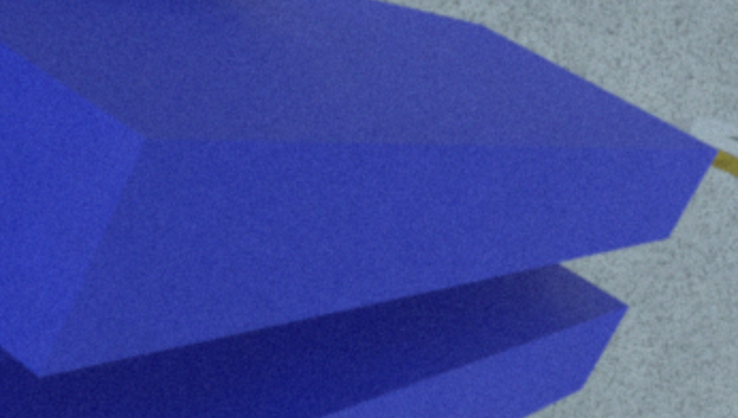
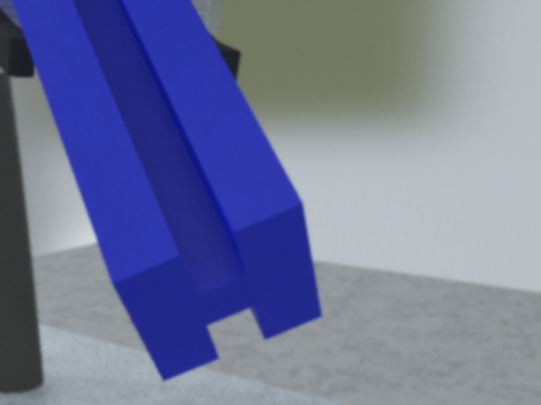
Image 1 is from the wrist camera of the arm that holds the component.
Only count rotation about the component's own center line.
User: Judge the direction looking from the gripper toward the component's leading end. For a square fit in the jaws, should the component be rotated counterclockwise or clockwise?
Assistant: counterclockwise

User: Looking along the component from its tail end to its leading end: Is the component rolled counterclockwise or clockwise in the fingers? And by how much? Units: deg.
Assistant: clockwise, 30°

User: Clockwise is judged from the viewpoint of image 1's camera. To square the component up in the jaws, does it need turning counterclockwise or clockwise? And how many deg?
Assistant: counterclockwise, 30°

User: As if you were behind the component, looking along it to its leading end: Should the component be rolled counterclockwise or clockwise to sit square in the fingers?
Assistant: counterclockwise
